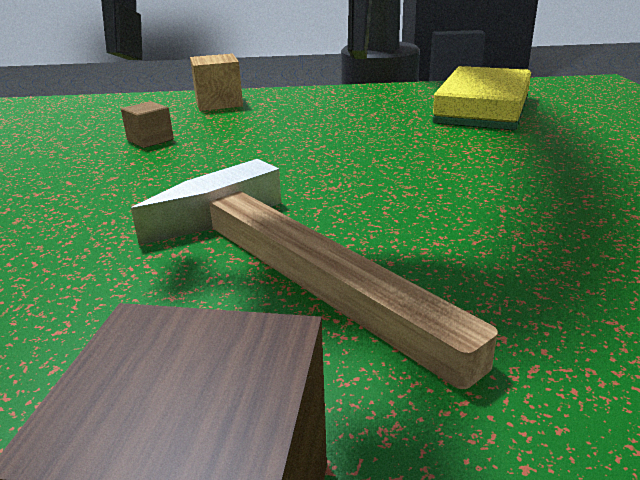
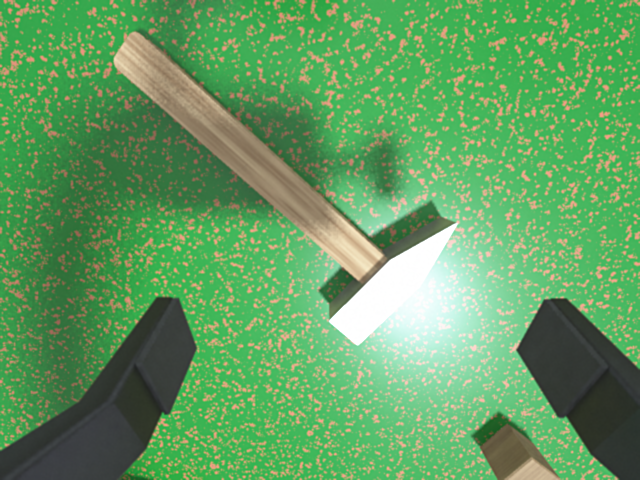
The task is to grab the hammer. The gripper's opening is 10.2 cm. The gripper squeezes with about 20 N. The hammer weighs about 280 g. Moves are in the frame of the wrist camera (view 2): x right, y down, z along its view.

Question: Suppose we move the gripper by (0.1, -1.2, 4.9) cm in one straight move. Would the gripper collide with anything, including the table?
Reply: No.

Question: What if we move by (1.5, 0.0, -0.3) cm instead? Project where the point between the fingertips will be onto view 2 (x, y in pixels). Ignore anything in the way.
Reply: (409, 327)

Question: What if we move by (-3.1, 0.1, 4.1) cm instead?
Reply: (275, 300)

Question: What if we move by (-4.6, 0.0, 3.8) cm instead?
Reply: (238, 299)

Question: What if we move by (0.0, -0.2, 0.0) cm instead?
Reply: (357, 316)

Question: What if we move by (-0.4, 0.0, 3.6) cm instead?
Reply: (337, 300)

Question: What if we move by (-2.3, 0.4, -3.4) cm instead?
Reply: (256, 396)

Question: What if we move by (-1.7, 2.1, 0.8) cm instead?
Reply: (302, 380)

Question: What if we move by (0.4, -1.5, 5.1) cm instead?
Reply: (353, 261)
